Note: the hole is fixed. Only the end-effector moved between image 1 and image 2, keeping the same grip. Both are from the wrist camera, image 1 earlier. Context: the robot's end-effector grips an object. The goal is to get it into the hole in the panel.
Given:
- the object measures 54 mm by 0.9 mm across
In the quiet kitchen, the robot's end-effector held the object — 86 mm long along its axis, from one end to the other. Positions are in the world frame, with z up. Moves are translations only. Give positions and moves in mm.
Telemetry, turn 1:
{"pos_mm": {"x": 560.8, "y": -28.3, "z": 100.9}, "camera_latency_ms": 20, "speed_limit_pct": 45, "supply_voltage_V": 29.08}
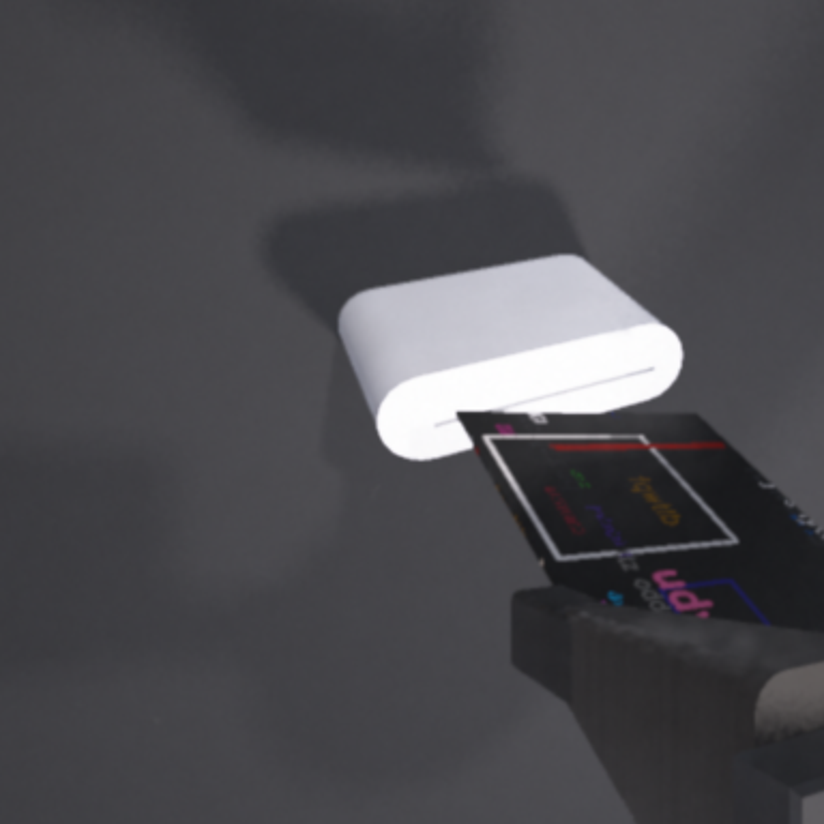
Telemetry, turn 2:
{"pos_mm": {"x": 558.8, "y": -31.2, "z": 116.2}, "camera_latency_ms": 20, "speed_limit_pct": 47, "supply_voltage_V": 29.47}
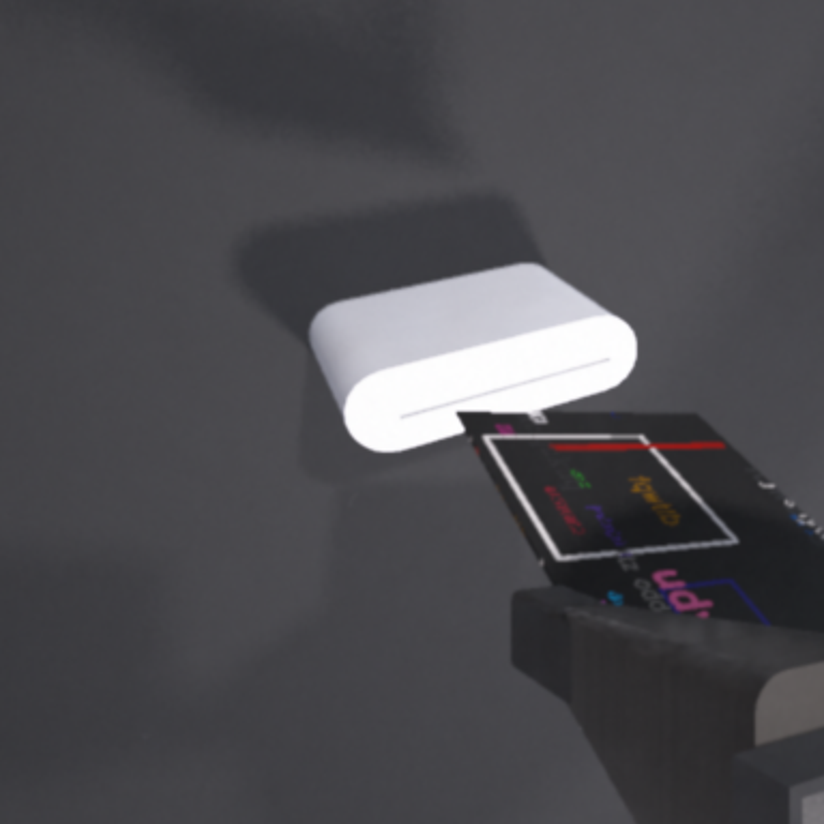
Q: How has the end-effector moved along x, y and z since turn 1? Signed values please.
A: {"x": -2.0, "y": -2.9, "z": 15.3}

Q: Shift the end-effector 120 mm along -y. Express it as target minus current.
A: {"x": 0.0, "y": -120.0, "z": 0.0}
